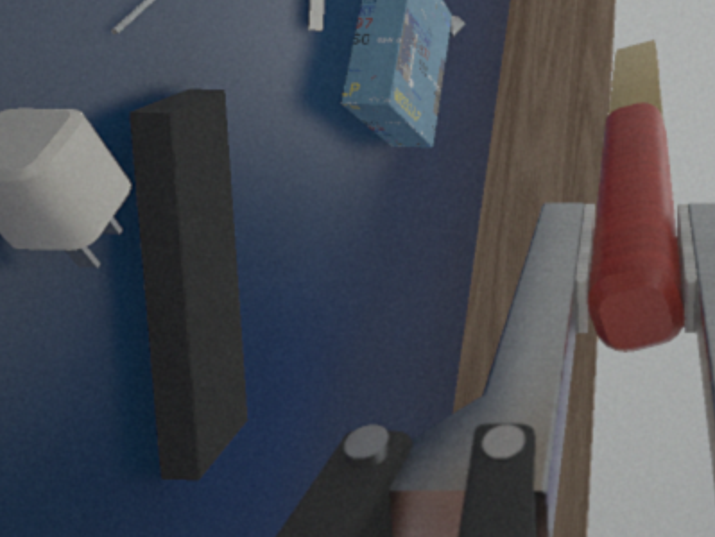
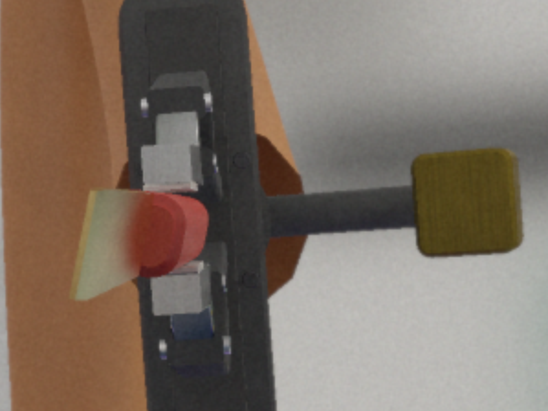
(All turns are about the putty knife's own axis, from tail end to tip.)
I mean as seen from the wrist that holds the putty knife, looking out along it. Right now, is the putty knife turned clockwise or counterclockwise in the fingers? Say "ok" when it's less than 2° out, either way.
Counterclockwise
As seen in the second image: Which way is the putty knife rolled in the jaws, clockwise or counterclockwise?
Clockwise
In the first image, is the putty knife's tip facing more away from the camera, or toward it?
Away
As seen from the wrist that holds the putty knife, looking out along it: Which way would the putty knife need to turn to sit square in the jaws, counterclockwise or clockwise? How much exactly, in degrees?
Clockwise, 16°
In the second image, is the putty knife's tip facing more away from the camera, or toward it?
Toward
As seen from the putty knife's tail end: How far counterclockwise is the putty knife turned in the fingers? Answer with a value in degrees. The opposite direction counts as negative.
16
